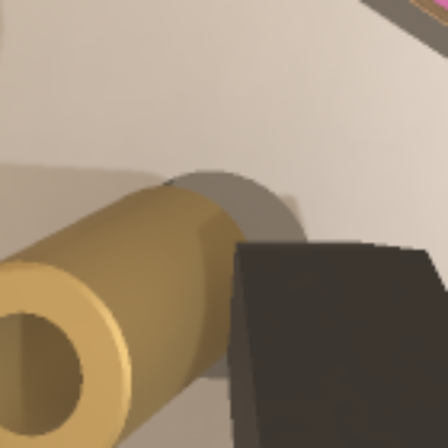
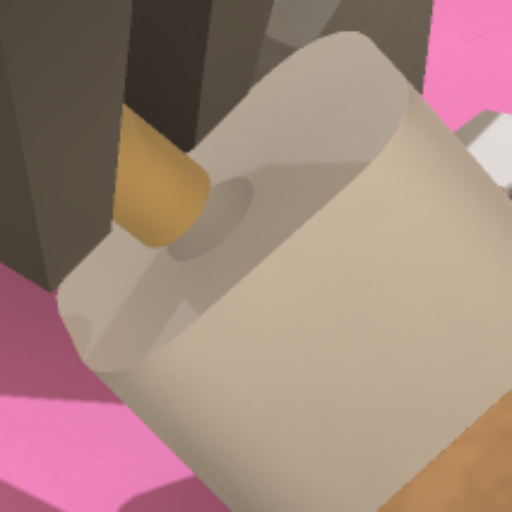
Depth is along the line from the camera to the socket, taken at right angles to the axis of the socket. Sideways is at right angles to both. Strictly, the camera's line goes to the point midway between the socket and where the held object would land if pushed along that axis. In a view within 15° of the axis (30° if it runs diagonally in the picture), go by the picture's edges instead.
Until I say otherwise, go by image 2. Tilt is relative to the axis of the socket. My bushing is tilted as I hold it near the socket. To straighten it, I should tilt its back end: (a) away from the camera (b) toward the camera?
a

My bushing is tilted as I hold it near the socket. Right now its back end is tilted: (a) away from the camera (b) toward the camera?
b

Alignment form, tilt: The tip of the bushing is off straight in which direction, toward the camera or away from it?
The tip is off straight by 6.4° away from the camera.

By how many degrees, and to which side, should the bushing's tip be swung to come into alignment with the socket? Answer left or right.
6.9 degrees, left

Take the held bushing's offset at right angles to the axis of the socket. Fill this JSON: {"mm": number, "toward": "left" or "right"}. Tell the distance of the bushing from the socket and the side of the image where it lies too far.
{"mm": 1.4, "toward": "left"}

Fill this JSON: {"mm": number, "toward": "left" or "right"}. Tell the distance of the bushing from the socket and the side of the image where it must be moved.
{"mm": 1.4, "toward": "right"}
